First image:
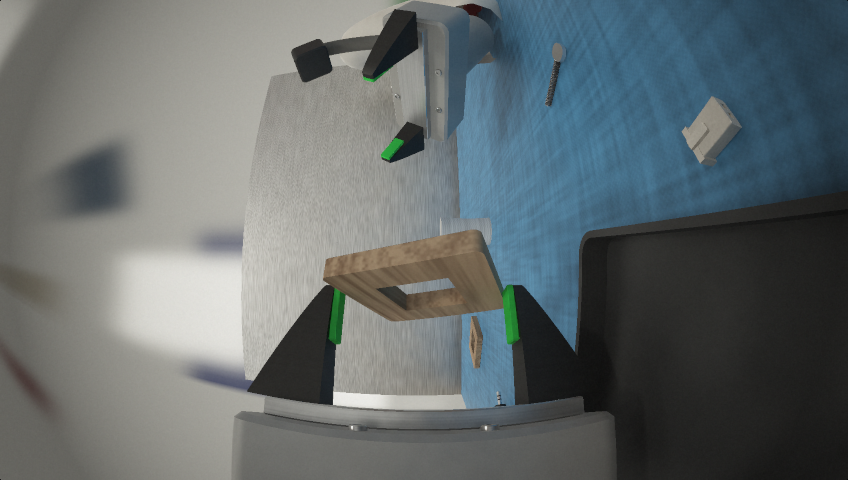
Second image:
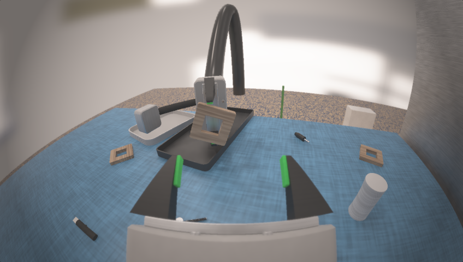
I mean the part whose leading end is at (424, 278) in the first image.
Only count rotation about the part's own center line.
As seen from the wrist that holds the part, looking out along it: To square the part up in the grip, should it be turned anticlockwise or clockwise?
clockwise

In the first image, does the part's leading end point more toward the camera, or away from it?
away
